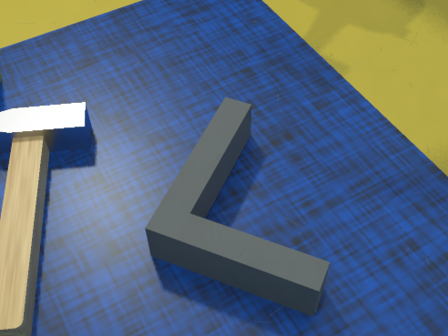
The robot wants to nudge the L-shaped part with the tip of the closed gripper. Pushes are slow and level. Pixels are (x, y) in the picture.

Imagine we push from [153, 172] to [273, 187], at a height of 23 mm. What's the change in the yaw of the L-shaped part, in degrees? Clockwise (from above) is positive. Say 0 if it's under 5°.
42
